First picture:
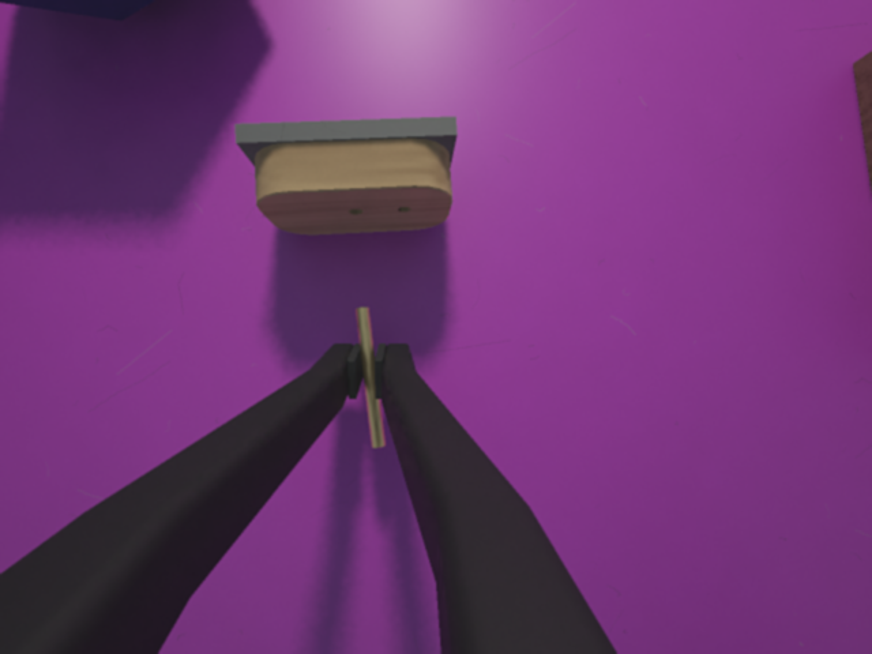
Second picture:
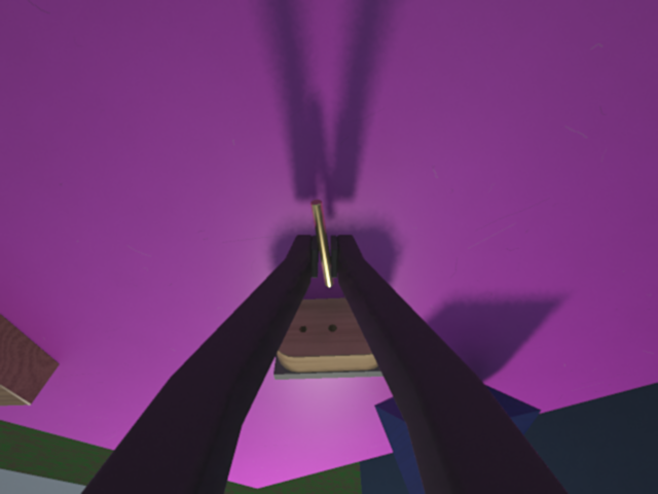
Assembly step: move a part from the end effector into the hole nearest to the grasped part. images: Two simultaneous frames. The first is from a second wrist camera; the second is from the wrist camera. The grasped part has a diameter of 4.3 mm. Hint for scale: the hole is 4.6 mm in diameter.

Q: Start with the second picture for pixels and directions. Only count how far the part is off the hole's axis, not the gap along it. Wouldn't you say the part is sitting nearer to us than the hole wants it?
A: No

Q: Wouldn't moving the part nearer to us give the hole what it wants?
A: Yes

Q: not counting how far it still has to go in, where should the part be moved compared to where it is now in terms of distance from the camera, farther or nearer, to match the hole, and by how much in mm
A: nearer, 2.7 mm

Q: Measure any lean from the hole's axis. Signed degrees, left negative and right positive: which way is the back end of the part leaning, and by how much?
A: -4°

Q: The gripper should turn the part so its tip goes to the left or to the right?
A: So the tip goes to the left.

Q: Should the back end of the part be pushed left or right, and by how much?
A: Right, 4°
